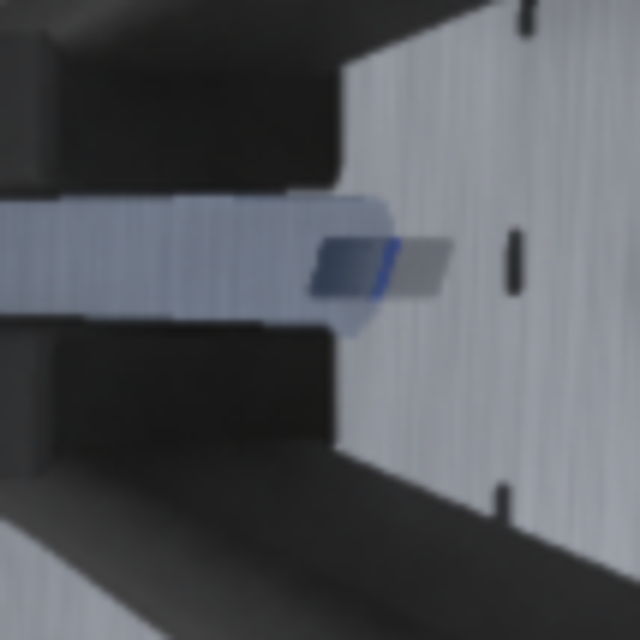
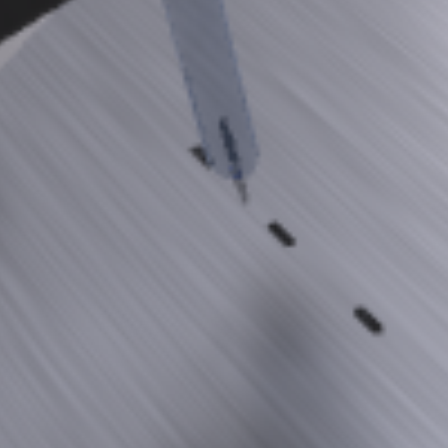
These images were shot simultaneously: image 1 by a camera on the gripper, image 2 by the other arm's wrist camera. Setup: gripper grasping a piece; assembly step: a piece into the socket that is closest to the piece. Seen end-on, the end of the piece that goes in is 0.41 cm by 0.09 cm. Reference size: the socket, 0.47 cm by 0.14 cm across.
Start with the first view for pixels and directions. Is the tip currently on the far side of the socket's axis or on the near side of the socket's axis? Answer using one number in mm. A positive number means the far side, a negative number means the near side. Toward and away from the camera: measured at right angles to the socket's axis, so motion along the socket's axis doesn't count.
-3.2

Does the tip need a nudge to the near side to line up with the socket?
No

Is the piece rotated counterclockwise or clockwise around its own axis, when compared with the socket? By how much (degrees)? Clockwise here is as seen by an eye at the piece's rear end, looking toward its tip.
Hard to tell from this view: probably between 32° clockwise and 4° clockwise. I'd look again from closer, or from another side.

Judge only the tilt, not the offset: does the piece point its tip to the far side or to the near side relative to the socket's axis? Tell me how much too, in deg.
0°
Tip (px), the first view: [441, 267]
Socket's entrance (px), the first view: [514, 262]
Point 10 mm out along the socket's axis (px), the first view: [398, 262]
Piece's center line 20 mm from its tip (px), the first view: [188, 267]
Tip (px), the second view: [242, 192]
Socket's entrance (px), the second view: [281, 234]
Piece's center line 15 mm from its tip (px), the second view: [217, 97]
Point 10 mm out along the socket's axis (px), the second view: [266, 176]
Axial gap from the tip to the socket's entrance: 9.6 mm
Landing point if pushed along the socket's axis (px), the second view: [257, 247]
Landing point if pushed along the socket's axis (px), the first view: [554, 268]
